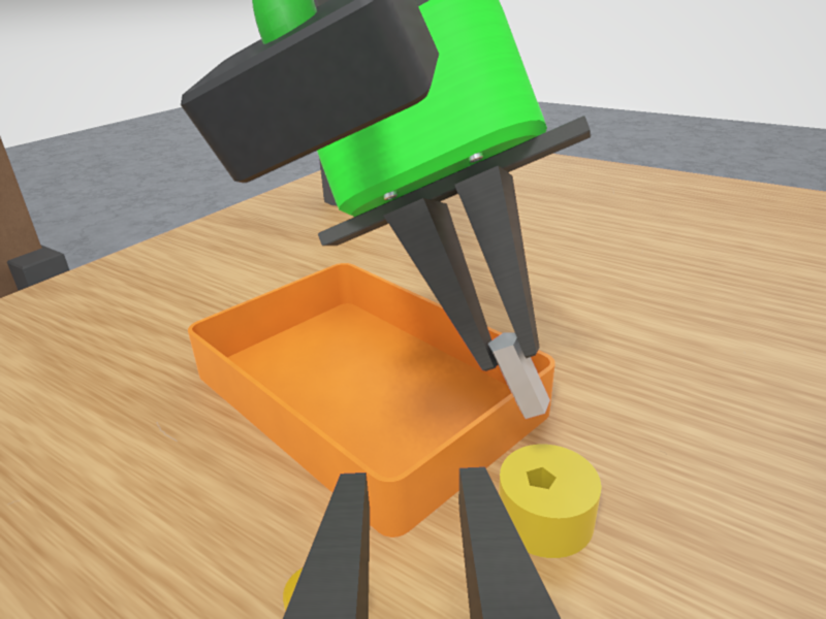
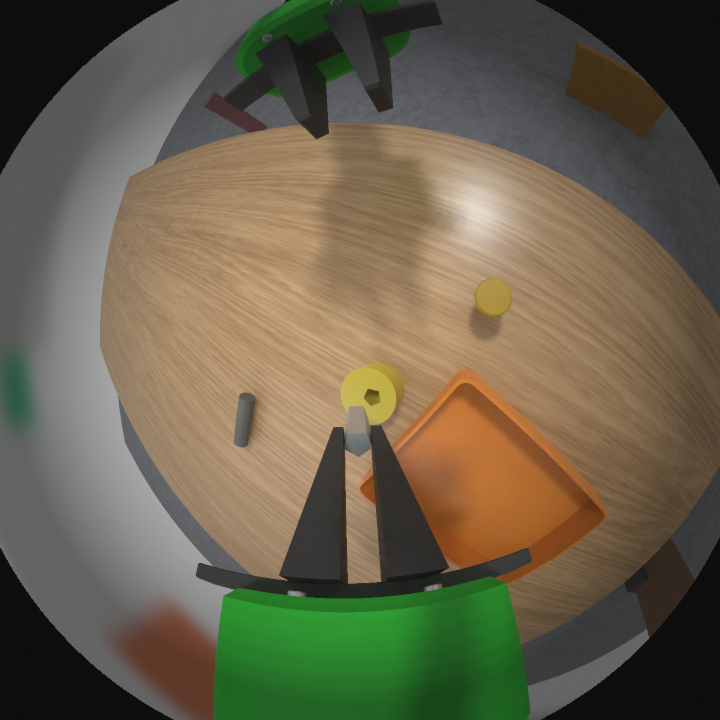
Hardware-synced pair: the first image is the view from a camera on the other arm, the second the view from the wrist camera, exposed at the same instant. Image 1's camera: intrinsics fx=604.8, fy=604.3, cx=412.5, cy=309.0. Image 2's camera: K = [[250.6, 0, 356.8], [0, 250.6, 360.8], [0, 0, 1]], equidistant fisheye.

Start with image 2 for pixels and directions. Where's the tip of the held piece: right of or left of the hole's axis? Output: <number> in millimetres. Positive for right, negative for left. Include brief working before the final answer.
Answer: Leading end at (356, 415), hole at (372, 397)
Gap along the axis ≈ 39.3 mm
Pushed straight in, it lands at (379, 397)
Its miss has a component of 7.1 px right
Scale that way ≈ 1.34 px/mm
Offset = 7.1 / 1.34 = 5.3 mm
=> +5.3
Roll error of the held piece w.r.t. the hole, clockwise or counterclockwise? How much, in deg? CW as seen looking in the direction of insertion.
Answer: 9° counterclockwise
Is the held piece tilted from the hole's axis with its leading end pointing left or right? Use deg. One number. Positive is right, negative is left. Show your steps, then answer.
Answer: Leading end at (356, 415)
30 mm back along its center line: (357, 440)
If it were straight, that would be at (330, 435)
The difference has a component of 25.2 px right
At about 1.99 px/mm, that's 25.2 / 1.99 = 12.7 mm
Its tail end leans asin(12.7 / 30) = 25° that way, so its leading end points left
=> -25
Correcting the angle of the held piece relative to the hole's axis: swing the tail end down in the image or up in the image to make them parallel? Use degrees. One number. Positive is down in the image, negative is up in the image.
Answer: -2
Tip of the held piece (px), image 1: (534, 407)
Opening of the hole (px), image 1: (540, 478)
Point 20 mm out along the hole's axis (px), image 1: (544, 443)
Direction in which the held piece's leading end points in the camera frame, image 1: [0.43, 0.83, 0.35]
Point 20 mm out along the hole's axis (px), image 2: (361, 405)
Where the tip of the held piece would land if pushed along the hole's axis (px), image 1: (528, 478)
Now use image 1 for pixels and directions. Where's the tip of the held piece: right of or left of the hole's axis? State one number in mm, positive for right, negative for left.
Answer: -5.2
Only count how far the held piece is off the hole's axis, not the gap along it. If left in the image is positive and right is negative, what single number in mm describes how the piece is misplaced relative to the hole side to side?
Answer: +5.2 mm
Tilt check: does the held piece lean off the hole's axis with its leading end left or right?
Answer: Right
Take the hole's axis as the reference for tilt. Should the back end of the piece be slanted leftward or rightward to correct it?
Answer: It should be slanted rightward.
